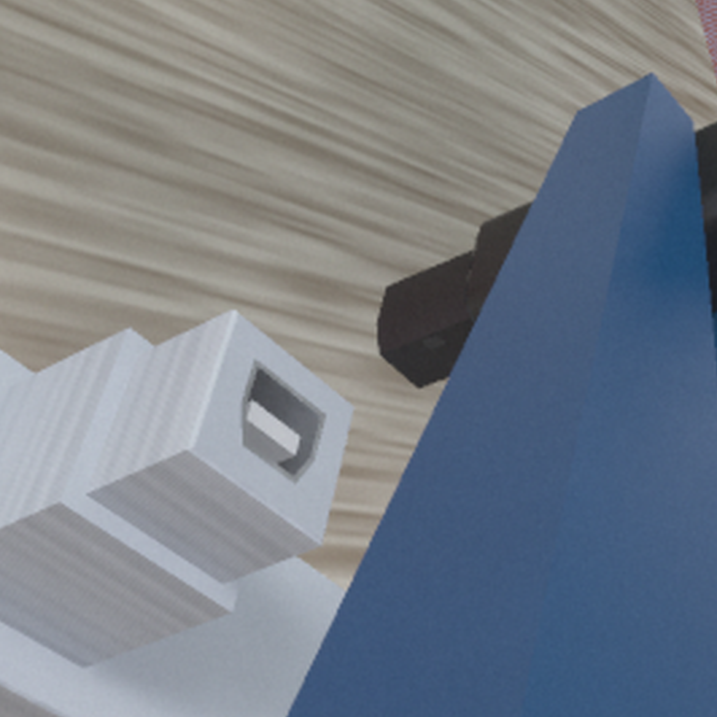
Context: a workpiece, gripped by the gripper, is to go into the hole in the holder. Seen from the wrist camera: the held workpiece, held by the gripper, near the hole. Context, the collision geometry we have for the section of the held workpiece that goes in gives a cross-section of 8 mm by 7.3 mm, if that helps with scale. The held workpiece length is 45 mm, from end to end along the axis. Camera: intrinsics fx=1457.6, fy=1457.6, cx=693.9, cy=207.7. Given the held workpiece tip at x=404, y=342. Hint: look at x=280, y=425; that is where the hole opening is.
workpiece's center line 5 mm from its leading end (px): x=446, y=325
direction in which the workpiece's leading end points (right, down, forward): [-0.85, 0.35, 0.39]
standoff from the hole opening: 1.30 cm
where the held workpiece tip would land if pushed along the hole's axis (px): x=299, y=388
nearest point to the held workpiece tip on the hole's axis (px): x=387, y=378
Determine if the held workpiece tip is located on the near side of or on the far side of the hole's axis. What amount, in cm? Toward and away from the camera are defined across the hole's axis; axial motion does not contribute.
0.46 cm to the far side
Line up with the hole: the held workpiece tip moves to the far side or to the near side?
near side
